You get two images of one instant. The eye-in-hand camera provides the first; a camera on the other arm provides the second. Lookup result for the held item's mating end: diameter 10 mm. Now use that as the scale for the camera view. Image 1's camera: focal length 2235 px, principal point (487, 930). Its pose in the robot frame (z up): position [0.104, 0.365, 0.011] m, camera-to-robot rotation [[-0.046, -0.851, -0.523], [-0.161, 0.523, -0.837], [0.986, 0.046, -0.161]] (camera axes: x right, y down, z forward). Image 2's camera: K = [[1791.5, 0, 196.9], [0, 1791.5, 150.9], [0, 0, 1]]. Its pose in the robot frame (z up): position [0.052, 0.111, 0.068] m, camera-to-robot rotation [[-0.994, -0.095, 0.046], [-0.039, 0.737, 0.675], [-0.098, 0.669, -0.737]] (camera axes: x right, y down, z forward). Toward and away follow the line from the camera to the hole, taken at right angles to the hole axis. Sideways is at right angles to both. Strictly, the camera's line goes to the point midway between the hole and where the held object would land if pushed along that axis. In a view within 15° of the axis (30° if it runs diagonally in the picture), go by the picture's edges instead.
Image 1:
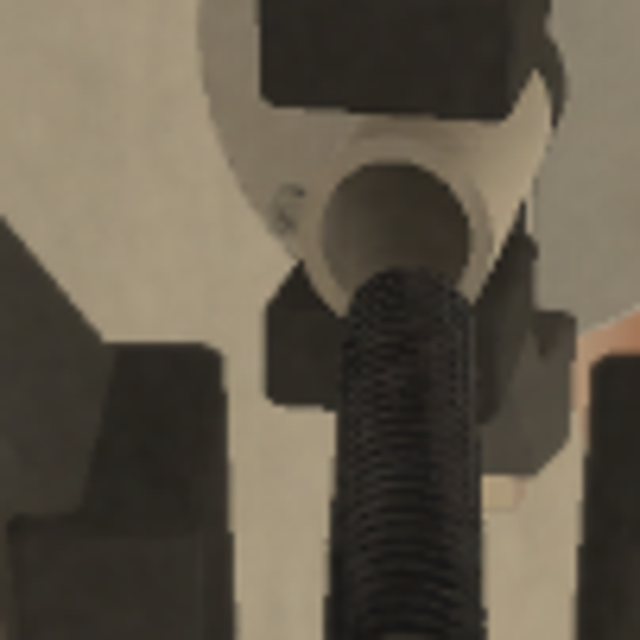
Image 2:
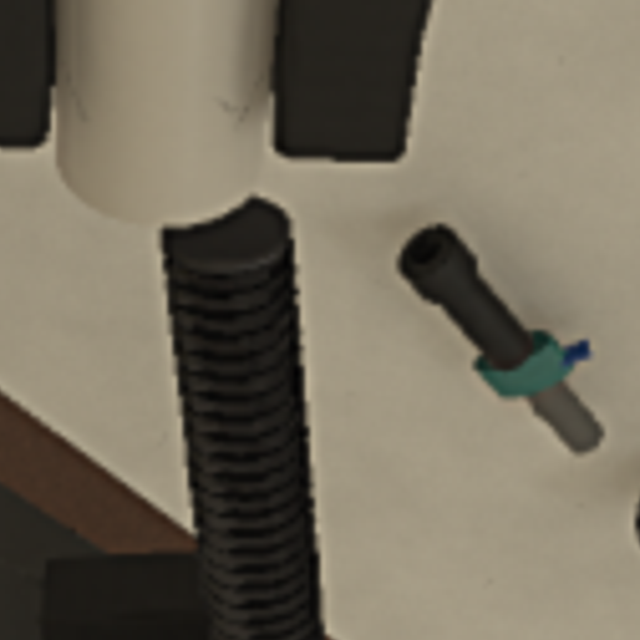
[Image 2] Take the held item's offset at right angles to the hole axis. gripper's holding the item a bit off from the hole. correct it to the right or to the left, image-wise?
to the left
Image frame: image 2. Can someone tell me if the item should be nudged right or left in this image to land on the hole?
It should be nudged left.
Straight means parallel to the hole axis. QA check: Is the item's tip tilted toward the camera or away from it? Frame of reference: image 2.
The tip is tilted 8.8° away from the camera.
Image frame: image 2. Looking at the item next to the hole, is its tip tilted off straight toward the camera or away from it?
Its tip is tilted off away from the camera.
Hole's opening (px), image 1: (395, 238)
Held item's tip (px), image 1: (408, 324)
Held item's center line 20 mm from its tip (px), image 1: (407, 452)
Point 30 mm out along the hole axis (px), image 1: (319, 362)
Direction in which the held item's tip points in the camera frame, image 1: [-0.02, -0.64, 0.77]
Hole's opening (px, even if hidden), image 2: (160, 155)
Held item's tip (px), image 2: (225, 226)
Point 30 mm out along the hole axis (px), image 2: (149, 432)
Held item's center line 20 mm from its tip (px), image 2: (246, 438)
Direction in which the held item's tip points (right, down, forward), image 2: [-0.09, -0.85, -0.52]
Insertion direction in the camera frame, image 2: [0.04, -0.76, -0.65]
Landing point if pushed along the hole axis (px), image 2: (229, 176)
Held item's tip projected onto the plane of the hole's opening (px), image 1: (418, 305)
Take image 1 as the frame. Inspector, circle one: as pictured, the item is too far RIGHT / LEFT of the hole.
Right
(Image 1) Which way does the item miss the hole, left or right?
right
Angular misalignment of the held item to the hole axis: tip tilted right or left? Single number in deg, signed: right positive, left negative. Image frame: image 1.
-11.4
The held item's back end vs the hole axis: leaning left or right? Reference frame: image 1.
Right
